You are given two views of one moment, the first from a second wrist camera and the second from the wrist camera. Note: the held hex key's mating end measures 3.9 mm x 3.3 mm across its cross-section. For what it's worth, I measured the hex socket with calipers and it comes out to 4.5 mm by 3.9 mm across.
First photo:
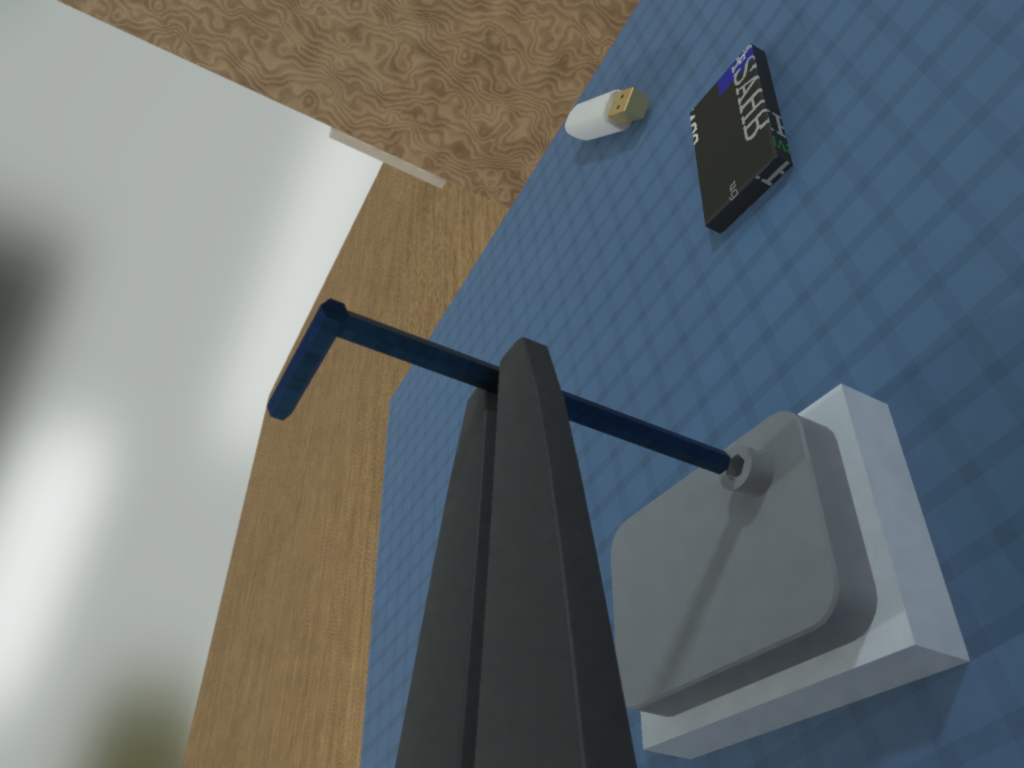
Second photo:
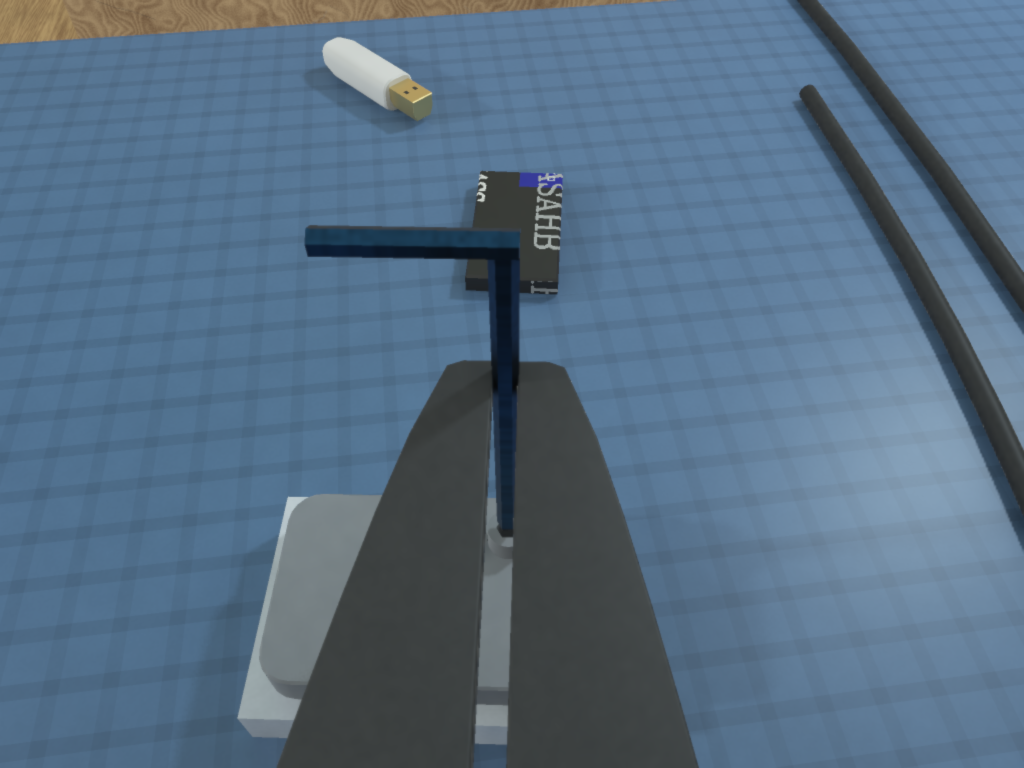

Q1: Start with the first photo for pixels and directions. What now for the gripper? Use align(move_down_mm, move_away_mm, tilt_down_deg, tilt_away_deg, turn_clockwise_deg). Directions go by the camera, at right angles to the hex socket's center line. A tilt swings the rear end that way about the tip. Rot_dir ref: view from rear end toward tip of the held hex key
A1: align(-0.1, -0.1, 0, 0, 0)
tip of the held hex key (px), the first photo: (723, 463)
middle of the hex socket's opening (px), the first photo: (735, 467)
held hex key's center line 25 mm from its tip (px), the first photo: (590, 414)
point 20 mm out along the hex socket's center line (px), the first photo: (631, 428)
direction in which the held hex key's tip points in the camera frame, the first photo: [0.87, 0.32, 0.36]
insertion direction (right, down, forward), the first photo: [0.87, 0.33, 0.37]
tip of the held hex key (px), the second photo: (507, 521)
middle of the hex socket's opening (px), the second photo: (508, 527)
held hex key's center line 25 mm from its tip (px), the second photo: (506, 441)
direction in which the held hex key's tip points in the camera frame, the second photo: [0.00, 0.63, 0.78]
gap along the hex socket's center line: 2.2 mm
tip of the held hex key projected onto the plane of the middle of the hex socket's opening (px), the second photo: (507, 527)
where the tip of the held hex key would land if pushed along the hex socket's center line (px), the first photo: (734, 467)
